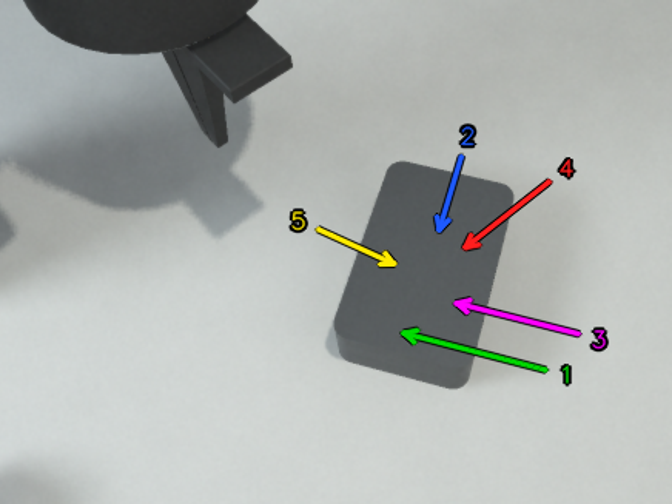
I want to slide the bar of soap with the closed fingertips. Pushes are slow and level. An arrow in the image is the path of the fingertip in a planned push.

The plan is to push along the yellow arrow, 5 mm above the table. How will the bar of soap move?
It slides along with almost no turn.
